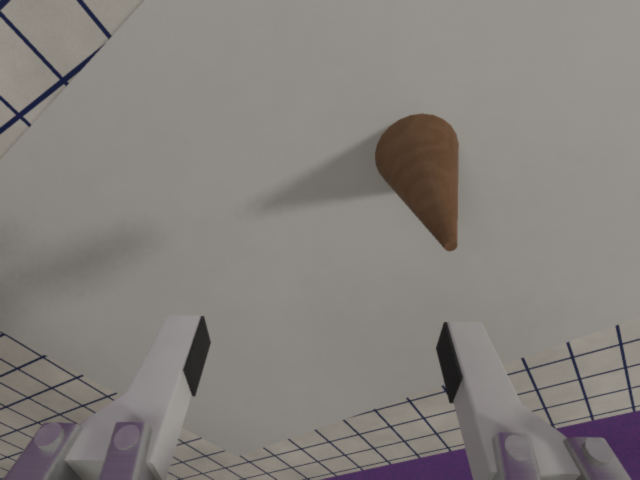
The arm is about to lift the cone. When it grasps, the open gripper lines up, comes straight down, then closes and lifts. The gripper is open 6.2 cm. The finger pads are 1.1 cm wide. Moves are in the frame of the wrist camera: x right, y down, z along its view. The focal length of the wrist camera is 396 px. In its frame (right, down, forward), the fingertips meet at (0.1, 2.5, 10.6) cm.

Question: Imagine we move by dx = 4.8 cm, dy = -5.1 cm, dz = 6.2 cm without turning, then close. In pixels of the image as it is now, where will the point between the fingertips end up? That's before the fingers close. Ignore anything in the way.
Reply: (434, 178)

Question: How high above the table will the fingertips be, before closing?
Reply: 3.3 cm

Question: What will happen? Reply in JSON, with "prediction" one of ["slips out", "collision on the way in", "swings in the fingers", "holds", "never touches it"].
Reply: {"prediction": "holds"}
